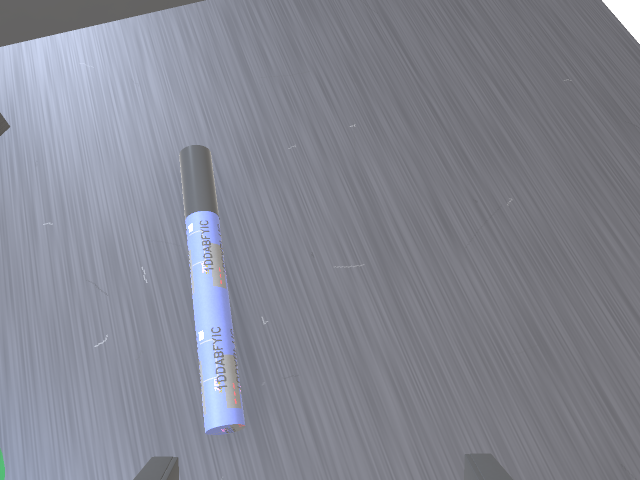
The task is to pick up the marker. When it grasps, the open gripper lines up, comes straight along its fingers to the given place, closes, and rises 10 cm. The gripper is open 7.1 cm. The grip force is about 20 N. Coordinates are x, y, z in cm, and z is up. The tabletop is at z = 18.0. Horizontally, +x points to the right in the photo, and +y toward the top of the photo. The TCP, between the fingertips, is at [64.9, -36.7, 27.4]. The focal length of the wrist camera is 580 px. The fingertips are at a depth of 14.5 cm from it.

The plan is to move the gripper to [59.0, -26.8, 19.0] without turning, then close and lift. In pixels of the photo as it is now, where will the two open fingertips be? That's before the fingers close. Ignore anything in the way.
[115, 267] and [270, 266]

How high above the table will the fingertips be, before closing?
1.0 cm

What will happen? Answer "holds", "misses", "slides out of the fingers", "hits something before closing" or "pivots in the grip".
holds
